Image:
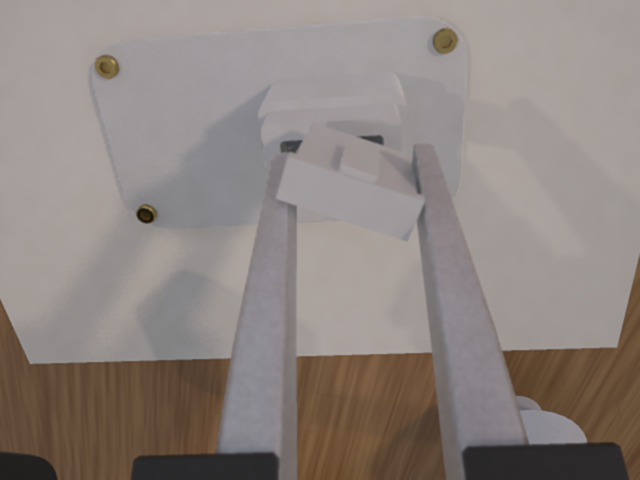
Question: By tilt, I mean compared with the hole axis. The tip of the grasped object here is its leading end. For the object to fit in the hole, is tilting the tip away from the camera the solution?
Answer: No

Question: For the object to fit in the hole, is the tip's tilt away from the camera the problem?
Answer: Yes

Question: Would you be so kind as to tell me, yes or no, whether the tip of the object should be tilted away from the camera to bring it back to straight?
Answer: No

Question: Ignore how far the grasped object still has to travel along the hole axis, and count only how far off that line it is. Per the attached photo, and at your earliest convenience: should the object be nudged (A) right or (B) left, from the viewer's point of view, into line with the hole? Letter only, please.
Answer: B

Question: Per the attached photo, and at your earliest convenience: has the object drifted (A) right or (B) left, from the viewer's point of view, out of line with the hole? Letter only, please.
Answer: A

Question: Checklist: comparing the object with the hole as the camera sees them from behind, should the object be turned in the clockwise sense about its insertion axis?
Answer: No

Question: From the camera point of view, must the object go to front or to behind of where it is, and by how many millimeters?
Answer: To behind, 2.4 mm

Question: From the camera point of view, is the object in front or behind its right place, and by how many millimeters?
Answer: In front, 2.4 mm

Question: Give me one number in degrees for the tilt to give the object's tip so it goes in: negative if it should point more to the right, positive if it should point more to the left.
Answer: +4°

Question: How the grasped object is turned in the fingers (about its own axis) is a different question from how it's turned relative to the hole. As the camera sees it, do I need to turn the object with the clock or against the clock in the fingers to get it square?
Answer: against
